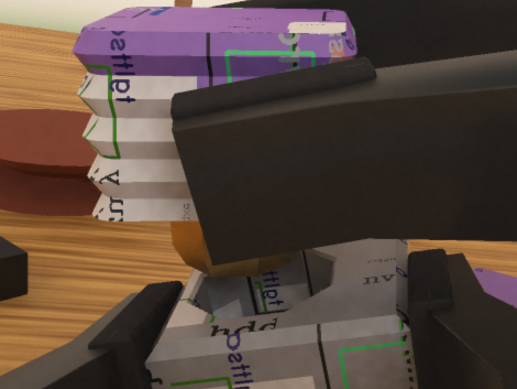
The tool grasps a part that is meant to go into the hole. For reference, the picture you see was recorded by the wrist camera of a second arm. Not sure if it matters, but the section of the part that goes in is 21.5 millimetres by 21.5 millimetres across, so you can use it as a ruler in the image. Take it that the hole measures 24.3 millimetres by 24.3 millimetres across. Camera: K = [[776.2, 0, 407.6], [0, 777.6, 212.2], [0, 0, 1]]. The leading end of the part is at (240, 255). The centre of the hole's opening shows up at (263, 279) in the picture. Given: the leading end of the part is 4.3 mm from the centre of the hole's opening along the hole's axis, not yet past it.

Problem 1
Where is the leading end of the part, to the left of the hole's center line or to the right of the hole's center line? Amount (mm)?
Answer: left, 3.1 mm
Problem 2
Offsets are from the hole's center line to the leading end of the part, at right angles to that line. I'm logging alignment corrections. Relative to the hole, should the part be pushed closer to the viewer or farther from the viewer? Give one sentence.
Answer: It should be pushed closer to the viewer.
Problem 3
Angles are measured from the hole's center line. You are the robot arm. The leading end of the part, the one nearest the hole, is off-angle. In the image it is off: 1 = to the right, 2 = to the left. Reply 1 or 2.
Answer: 2
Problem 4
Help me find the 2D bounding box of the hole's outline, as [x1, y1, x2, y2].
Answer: [192, 247, 332, 316]
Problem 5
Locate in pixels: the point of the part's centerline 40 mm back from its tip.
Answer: (227, 27)
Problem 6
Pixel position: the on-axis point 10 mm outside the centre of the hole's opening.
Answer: (252, 228)
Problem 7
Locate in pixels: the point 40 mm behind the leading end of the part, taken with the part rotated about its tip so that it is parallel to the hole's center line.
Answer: (187, 30)
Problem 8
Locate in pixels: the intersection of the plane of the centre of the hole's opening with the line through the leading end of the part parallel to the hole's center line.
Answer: (245, 276)
